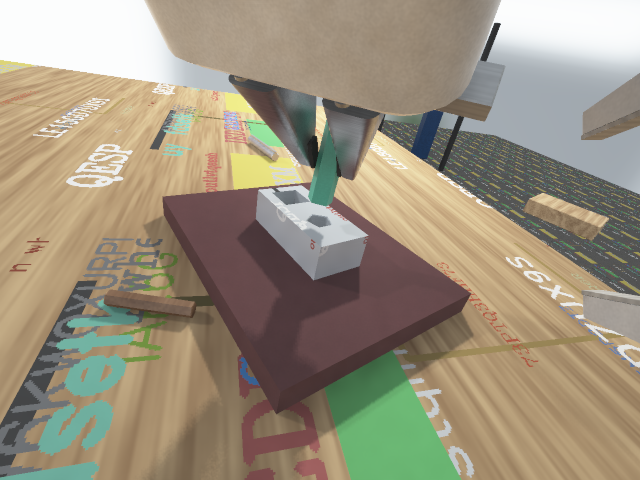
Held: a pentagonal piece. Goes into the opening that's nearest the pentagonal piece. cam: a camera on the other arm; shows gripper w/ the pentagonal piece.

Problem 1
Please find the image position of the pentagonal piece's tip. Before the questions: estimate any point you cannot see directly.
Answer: (319, 200)
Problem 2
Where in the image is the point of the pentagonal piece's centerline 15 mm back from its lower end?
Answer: (327, 172)
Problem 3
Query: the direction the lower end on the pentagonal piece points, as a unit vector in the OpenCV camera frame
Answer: [-0.23, 0.85, 0.46]
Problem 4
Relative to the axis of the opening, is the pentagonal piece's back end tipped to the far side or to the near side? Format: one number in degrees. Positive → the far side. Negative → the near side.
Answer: 4
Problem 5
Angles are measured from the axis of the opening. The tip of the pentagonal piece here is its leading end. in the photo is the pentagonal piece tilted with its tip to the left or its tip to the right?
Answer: left
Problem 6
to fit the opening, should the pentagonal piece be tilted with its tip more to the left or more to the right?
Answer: right
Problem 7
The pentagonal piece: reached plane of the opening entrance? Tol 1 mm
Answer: no
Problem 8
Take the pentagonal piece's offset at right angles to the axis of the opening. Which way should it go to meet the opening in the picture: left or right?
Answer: Right
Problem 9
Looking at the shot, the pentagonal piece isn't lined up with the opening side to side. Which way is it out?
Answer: Left
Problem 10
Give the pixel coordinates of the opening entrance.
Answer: (319, 220)
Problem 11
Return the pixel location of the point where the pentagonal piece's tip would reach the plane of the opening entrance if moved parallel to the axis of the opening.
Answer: (315, 220)
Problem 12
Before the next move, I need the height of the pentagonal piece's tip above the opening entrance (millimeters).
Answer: 11.4
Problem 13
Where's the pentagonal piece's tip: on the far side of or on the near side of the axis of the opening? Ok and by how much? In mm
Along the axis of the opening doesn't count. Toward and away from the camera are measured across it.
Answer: 1.0 mm to the near side
